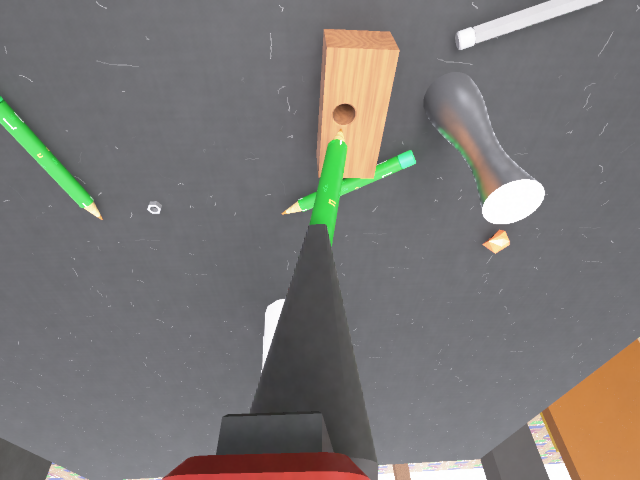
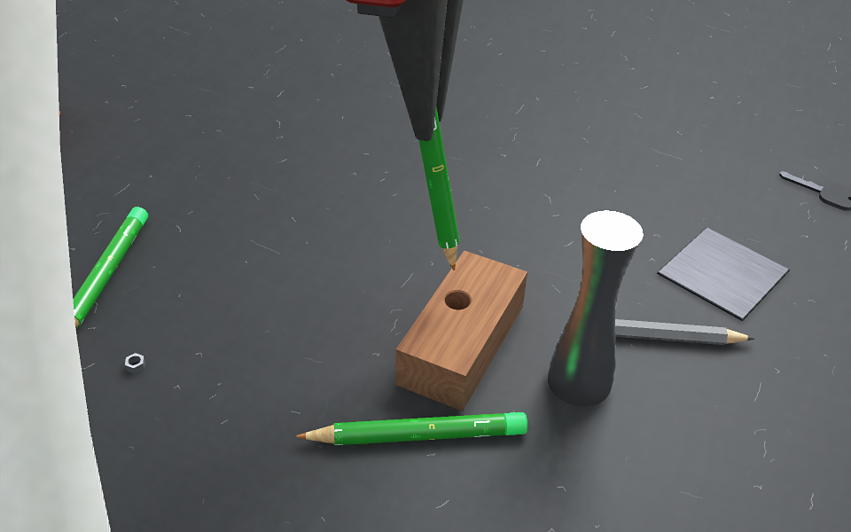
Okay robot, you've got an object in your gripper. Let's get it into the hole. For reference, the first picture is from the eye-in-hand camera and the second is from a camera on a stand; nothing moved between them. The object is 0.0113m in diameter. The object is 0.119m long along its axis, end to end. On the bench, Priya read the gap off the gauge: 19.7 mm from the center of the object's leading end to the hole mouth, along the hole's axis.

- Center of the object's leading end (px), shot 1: (341, 129)
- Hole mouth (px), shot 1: (344, 115)
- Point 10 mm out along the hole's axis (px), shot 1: (345, 123)
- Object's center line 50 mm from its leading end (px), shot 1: (330, 183)
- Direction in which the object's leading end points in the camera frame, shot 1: [0.14, -0.73, 0.67]
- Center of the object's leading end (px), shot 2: (453, 269)
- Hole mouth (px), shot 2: (457, 299)
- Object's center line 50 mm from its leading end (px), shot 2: (440, 194)
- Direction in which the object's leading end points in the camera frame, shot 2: [0.16, 0.77, 0.61]
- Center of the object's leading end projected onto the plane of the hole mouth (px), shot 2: (452, 295)
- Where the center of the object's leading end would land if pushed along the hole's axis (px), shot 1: (338, 112)

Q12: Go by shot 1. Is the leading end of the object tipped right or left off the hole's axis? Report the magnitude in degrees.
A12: Right, 11.1°

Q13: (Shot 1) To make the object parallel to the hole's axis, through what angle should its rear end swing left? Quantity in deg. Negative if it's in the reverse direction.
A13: -11.1

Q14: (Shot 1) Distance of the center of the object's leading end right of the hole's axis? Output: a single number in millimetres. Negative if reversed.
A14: -3.4

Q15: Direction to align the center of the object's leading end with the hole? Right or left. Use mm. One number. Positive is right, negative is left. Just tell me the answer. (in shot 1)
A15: 3.4

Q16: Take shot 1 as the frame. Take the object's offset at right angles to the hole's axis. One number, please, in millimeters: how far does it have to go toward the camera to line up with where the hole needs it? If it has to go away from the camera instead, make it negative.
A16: -2.7 mm

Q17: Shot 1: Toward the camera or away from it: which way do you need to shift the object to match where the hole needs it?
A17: Away
